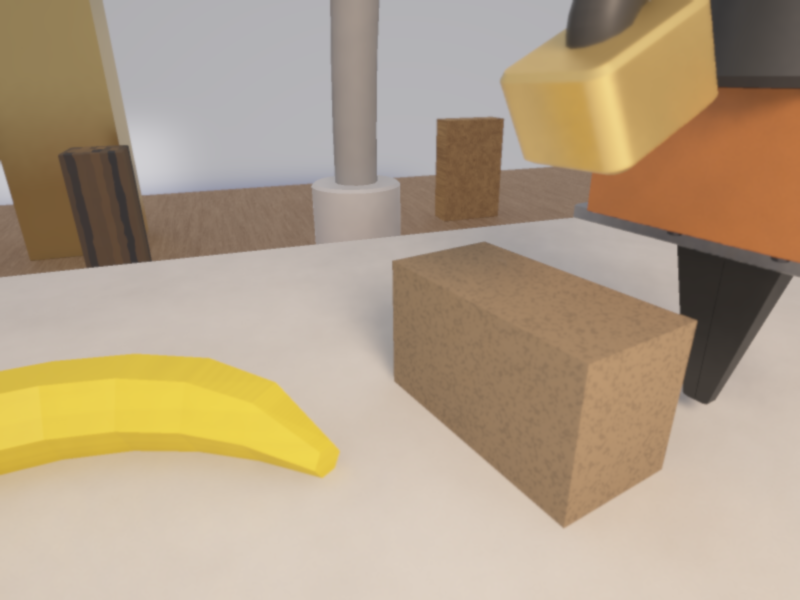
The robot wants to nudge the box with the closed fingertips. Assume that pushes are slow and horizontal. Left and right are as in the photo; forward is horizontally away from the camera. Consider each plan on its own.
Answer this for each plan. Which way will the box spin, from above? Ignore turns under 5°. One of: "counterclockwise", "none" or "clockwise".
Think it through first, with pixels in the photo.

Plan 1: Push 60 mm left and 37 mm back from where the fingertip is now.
Center of mass: [516, 356]
Path: [698, 398] to [571, 466]
Looking along the push, its line passes 35 mm left of the center of mass.
Pushing on the left turns it clockwise.
Answer: clockwise

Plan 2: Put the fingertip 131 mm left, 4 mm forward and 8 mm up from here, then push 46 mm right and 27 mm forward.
Center of mass: [516, 356]
Path: [355, 377] to [466, 343]
Looking along the push, its line passes 37 mm left of the center of mass.
Pushing on the left turns it clockwise.
Answer: clockwise

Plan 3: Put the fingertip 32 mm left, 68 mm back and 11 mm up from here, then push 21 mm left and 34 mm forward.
Center of mass: [516, 356]
Path: [719, 515] to [591, 432]
Looking along the push, its line passes 1 mm left of the center of mass.
That leaves almost no lever to turn it.
Answer: none

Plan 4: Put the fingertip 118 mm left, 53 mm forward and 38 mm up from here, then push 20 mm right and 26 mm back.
Center of mass: [516, 356]
Path: [390, 260] to [439, 281]
Looking along the push, its line passes 2 mm right of the center of mass.
That leaves almost no lever to turn it.
Answer: none

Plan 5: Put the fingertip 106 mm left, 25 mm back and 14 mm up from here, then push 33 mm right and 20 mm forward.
Center of mass: [516, 356]
Path: [422, 406] to [510, 373]
The line of the push goes through the center of mass.
That leaves almost no lever to turn it.
Answer: none

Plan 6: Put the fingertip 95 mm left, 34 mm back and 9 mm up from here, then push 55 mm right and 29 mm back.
Center of mass: [516, 356]
Path: [458, 435] to [677, 501]
Looking along the push, its line passes 37 mm right of the center of mass.
Pushing on the right turns it counterclockwise.
Answer: counterclockwise
